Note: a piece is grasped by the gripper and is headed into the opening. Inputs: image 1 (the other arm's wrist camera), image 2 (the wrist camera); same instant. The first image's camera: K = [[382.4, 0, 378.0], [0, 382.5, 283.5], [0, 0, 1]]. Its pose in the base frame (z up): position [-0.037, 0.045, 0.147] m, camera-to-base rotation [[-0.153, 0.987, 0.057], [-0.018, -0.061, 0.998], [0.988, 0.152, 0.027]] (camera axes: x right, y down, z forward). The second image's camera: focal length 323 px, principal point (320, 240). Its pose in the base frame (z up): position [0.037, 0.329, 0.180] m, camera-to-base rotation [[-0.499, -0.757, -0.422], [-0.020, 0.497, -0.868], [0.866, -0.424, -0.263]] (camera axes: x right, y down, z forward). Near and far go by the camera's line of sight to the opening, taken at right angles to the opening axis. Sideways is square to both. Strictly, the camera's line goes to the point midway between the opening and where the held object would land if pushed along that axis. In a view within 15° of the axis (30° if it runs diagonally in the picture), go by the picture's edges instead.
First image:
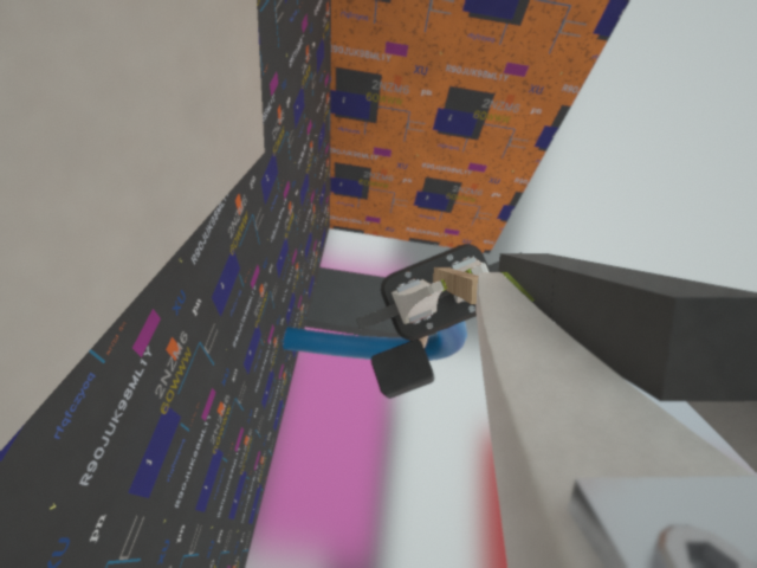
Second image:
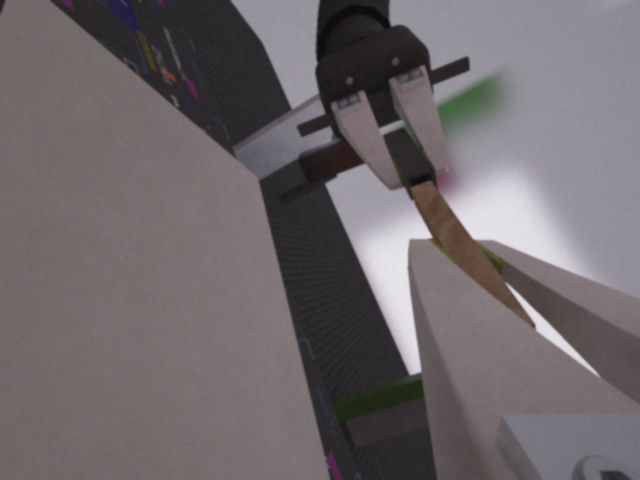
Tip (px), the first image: (484, 292)
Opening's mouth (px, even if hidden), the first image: (521, 276)
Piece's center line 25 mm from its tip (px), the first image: (467, 285)
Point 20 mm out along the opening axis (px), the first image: (500, 268)
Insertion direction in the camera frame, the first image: [0.02, 0.16, -0.99]
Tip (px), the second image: (422, 193)
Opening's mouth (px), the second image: (422, 184)
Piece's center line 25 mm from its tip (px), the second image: (438, 219)
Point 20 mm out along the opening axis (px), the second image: (433, 202)
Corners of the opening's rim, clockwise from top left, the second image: (410, 179), (430, 172), (433, 189), (414, 196)
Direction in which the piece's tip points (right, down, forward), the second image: [0.02, -0.53, 0.85]
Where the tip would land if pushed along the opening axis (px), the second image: (410, 171)
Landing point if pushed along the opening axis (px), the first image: (506, 306)
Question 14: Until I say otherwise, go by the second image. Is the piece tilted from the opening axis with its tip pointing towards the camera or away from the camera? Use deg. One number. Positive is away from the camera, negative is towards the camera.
4
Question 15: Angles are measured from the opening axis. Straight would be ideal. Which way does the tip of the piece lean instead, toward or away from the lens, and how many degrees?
Away from the lens, 4°
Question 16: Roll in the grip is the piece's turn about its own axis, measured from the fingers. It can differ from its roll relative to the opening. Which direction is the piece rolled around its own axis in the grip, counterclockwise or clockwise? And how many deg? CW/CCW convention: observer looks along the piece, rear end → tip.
23 degrees counterclockwise
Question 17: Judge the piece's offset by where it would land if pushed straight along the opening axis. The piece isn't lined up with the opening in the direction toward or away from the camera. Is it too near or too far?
Too near
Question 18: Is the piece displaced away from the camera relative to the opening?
No
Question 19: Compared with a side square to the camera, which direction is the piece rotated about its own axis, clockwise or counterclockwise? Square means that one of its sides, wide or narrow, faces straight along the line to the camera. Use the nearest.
Clockwise
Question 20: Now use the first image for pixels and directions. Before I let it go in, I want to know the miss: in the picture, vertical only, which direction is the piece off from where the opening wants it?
Down
